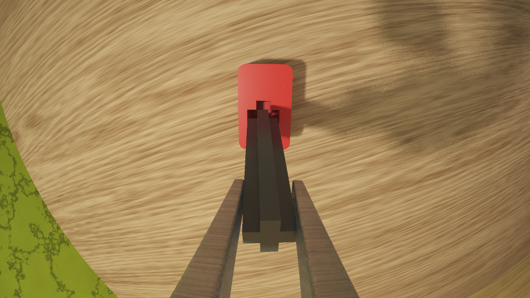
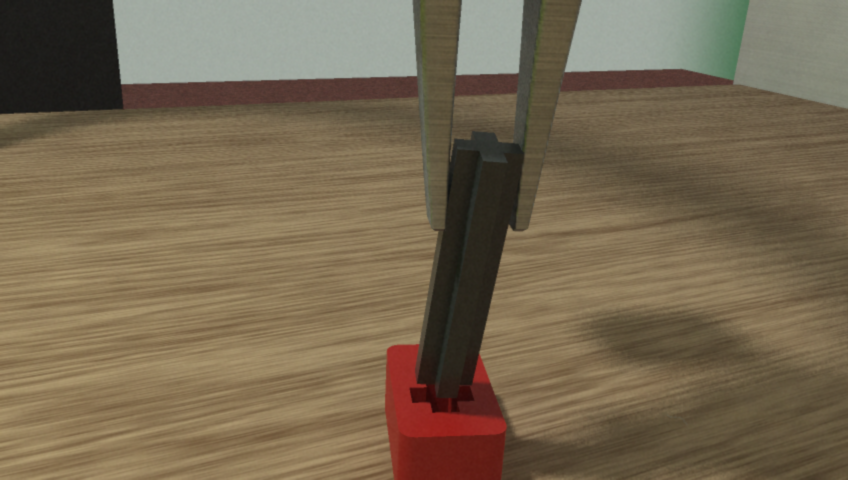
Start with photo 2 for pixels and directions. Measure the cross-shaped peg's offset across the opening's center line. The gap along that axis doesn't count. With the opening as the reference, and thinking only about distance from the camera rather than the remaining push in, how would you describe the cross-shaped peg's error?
Closer to the camera than the target
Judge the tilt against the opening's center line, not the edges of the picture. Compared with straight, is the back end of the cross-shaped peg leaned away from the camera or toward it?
Toward the camera
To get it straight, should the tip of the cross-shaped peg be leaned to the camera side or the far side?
Lean it 11° to the camera side.
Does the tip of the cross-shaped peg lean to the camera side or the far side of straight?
It leans to the far side, by 11°.
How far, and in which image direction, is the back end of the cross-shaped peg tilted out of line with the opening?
6° to the right
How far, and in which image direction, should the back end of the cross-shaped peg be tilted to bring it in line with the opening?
6° to the left
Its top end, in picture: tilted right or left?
right
